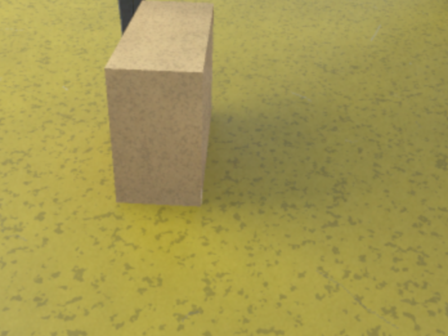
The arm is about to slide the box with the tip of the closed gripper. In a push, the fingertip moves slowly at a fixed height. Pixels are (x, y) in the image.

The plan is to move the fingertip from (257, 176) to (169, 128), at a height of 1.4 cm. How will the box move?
It slides, and turns clockwise by about 25° (seen from above).
